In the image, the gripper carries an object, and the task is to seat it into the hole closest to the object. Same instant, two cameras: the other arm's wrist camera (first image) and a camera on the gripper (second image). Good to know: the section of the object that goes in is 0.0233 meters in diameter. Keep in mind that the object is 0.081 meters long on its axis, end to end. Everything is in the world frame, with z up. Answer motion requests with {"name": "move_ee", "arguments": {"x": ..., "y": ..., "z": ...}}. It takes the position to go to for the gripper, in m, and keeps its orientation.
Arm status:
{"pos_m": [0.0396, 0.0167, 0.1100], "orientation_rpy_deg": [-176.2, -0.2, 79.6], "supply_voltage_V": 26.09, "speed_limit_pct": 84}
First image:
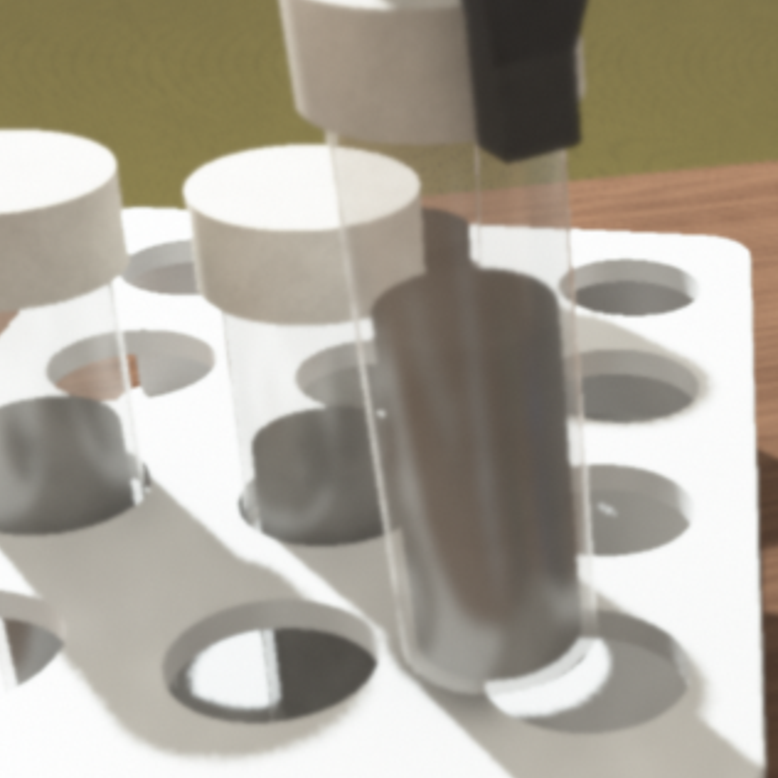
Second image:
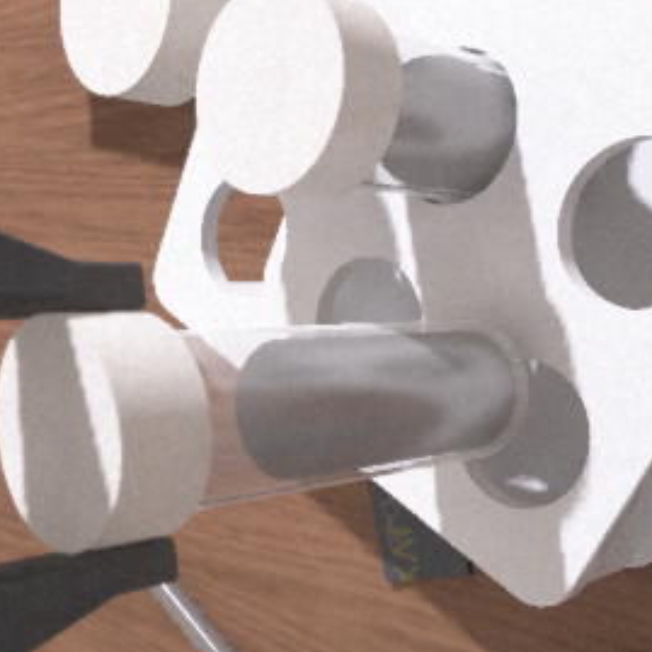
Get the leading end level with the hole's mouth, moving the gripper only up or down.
{"name": "move_ee", "arguments": {"x": 0.0396, "y": 0.0167, "z": 0.1080}}
